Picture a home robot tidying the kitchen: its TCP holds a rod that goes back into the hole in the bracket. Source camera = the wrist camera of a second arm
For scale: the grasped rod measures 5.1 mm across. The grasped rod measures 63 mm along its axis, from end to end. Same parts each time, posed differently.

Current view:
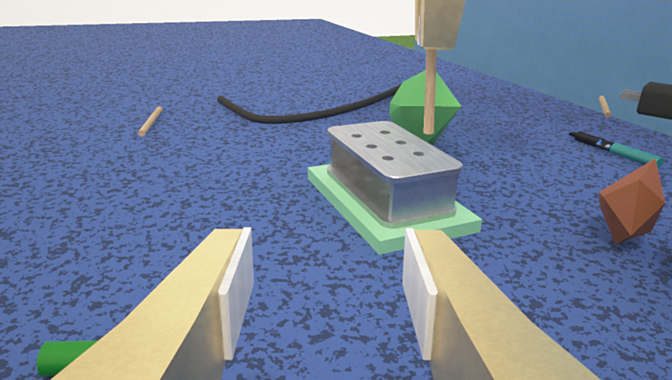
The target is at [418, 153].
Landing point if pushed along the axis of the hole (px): [426, 153]
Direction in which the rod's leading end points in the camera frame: [0.04, 0.91, 0.42]
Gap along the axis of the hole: 11.6 mm

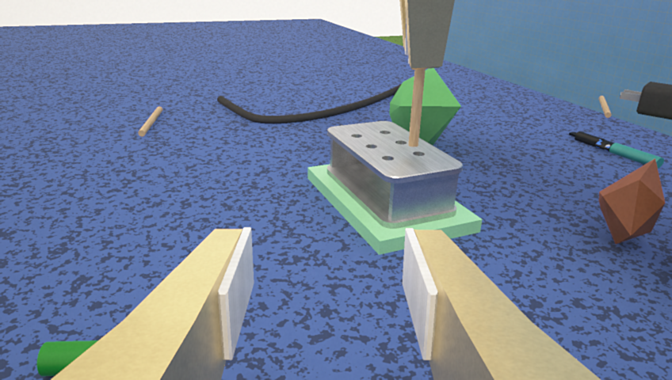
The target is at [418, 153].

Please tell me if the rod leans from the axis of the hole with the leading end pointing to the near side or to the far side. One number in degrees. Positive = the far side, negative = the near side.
-1.5
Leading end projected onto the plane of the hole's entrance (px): [412, 153]
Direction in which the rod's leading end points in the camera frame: [-0.02, 0.92, 0.40]
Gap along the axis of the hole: 4.6 mm

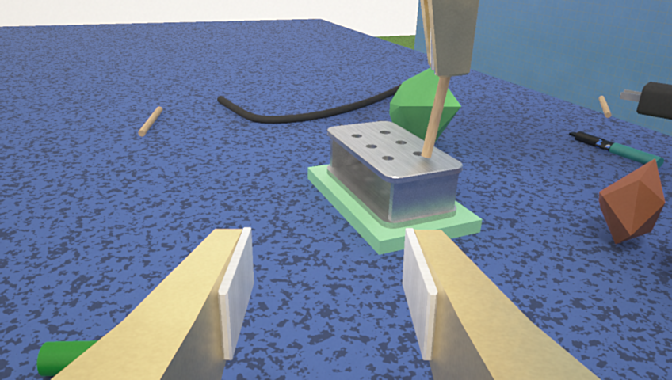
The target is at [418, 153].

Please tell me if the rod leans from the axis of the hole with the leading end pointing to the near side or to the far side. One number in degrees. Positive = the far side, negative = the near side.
-4.3
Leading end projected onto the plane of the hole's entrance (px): [425, 159]
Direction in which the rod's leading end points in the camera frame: [-0.16, 0.91, 0.37]
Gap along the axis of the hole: 1.6 mm

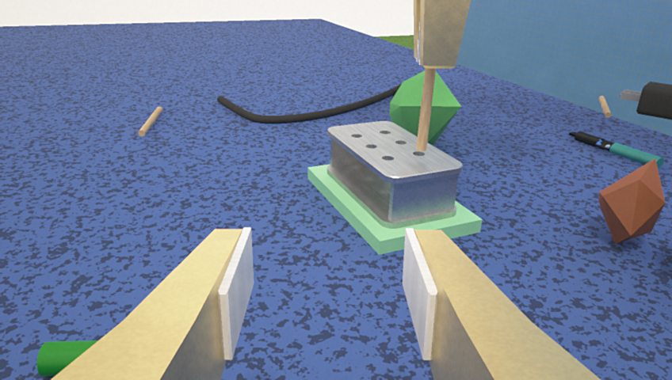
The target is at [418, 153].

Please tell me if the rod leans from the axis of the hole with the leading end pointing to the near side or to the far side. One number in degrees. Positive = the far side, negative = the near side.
3.9
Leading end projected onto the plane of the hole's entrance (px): [420, 159]
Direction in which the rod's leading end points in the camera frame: [-0.02, 0.87, 0.49]
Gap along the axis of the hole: 5.4 mm

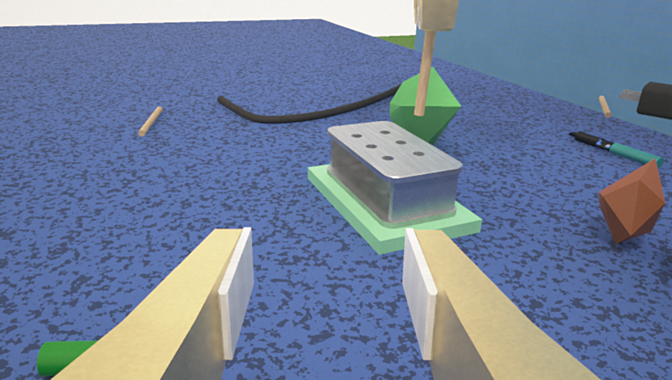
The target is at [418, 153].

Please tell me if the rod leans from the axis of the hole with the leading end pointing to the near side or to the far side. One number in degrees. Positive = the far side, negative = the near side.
-0.6
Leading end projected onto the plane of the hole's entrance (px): [415, 148]
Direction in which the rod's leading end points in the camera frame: [-0.07, 0.90, 0.42]
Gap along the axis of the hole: 18.8 mm

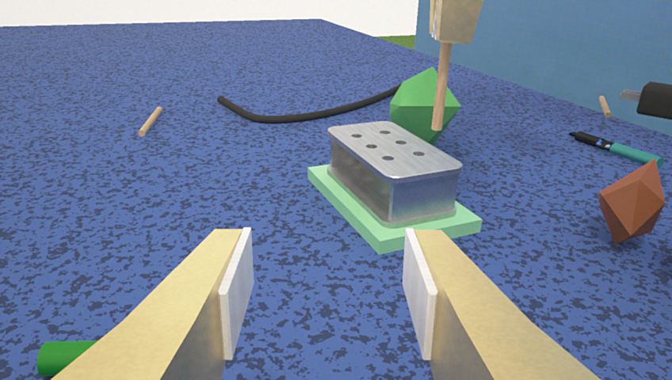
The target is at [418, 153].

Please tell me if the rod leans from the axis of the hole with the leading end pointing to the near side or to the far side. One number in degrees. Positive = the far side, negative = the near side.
1.1
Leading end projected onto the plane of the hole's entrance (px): [433, 158]
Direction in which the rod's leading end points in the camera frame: [-0.02, 0.90, 0.44]
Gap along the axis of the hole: 15.7 mm

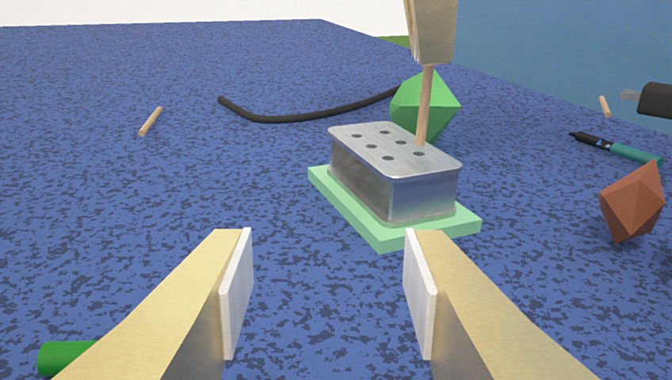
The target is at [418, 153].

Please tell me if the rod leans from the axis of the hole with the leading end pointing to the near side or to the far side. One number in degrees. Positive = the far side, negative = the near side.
2.9
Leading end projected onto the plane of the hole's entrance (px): [418, 153]
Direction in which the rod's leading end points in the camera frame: [-0.03, 0.88, 0.47]
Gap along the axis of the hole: 5.4 mm

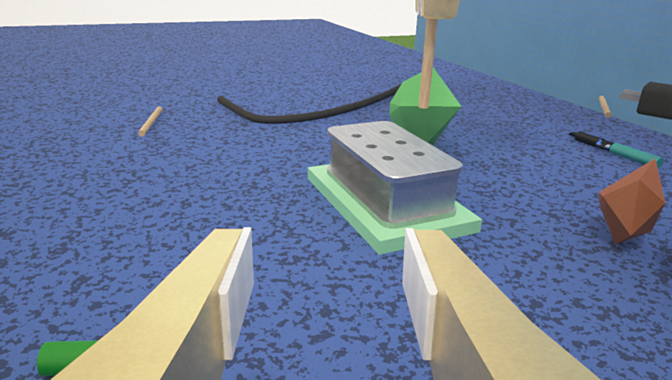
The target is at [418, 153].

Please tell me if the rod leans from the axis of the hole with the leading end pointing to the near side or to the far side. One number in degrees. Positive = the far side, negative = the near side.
0.0
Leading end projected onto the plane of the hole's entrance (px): [418, 153]
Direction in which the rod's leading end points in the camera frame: [-0.02, 0.90, 0.43]
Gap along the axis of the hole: 25.0 mm
